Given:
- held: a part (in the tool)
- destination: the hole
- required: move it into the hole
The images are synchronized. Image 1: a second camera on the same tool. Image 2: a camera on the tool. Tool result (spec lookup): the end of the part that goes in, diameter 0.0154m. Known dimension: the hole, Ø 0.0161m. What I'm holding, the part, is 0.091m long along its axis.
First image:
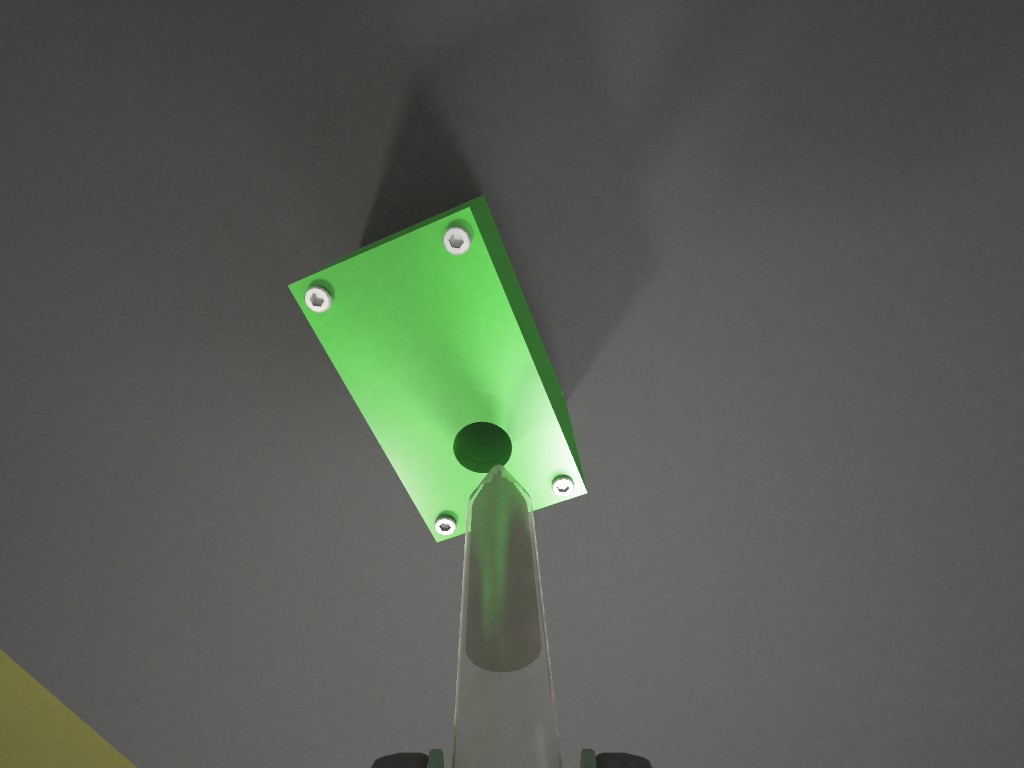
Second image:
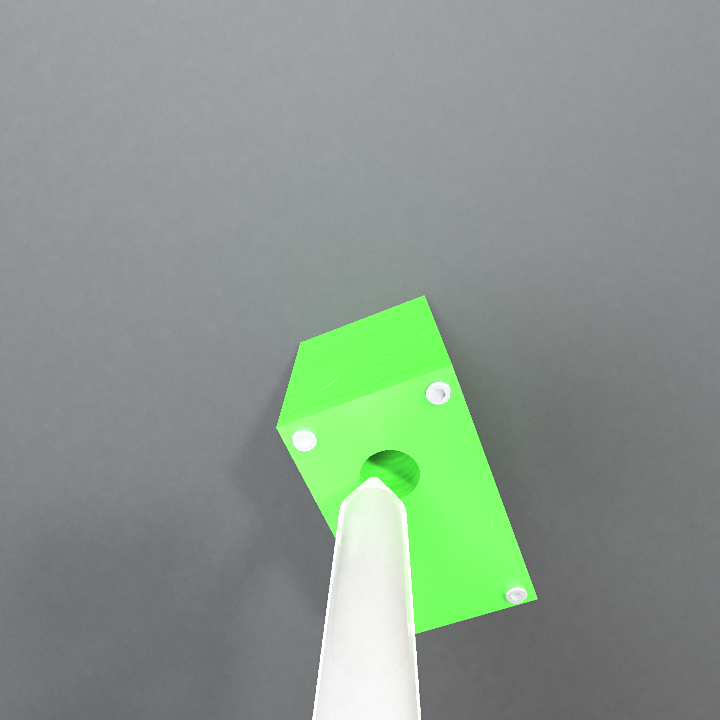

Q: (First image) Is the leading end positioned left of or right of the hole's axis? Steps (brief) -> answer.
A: Leading end at [498, 470], hole at [482, 448]
Gap along the axis ≈ 7.1 mm
Pushed straight in, it lands at [499, 456]
Its miss has a component of 17.3 px right
Scale that way ≈ 3.66 px/mm
Offset = 17.3 / 3.66 = 4.7 mm
So: Right

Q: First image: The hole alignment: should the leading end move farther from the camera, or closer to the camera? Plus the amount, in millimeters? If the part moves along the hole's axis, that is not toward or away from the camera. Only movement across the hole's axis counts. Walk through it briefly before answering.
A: The first image: leading end at [498, 470], hole at [482, 448]
The second image: leading end at [373, 483], hole at [389, 475]
Let g be the gap along the axis, d the offset away from the first image's camera, and s the offset to the right in the first image
s ≈ 4.7 mm
In the first image it looks 5.4 mm out along the axis: 0.51 g + 0.86 d - 0.03 s = 5.4
In the second image it looks 1.6 mm out along the axis: 0.58 g - 0.8 d - 0.14 s = 1.6
Solving: g = 7.0 mm, d = 2.3 mm
So: 2.3 mm closer

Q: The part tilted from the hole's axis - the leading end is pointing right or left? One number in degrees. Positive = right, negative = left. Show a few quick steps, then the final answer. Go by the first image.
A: Leading end at [498, 470]
50 mm back along its center line: [503, 648]
If it were straight, that would be at [491, 633]
The difference has a component of 13.4 px right
At about 5.85 px/mm, that's 13.4 / 5.85 = 2.3 mm
Its back end leans asin(2.3 / 50) = 3° that way, so its leading end points left
So: -3

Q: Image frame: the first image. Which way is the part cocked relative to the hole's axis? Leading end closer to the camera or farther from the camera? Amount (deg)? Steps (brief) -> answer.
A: If it were straight, the part would be seen about 33° from end-on
It's seen about 37° from end-on
Its back end leans 37 - 33 = 4° farther from the camera, so its leading end points closer to the camera
So: 4° closer
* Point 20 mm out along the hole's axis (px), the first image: [478, 491]
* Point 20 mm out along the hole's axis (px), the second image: [394, 526]
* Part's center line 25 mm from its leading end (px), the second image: [371, 548]
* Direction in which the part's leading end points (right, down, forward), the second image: [0.04, -0.33, 0.94]
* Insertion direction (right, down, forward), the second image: [0.00, -0.39, 0.92]
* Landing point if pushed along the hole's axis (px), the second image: [373, 467]
